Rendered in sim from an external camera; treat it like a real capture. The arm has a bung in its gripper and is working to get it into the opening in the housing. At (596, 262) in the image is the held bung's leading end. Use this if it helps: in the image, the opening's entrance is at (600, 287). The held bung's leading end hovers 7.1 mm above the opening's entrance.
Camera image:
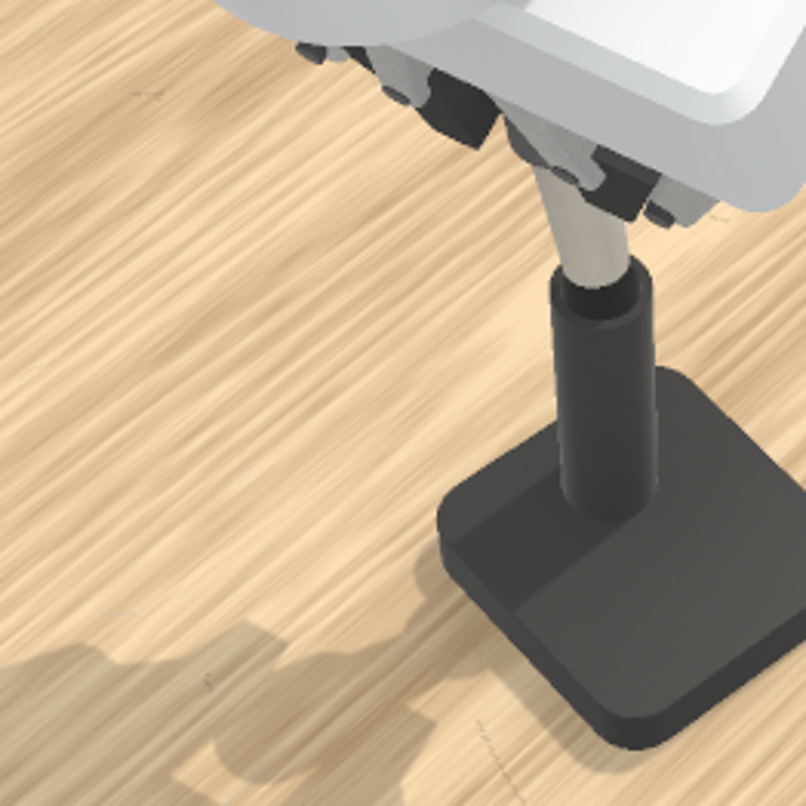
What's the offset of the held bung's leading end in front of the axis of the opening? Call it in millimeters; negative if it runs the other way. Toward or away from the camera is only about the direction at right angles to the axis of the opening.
0.6

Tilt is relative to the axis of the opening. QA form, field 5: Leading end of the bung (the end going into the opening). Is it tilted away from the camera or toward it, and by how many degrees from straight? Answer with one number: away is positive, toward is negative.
-5°

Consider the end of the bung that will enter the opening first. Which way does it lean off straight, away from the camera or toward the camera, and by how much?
Toward the camera, 5°

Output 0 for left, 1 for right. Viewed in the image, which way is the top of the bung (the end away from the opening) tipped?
0

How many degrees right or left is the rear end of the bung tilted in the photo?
7° left.

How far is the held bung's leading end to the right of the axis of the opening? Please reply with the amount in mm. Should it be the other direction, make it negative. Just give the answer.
-0.5
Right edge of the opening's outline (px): (642, 285)
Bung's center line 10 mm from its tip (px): (586, 218)
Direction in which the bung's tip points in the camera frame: [0.10, 0.65, 0.75]
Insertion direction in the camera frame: [-0.03, 0.59, 0.80]
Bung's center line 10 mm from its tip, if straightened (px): (594, 221)
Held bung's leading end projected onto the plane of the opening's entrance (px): (597, 290)
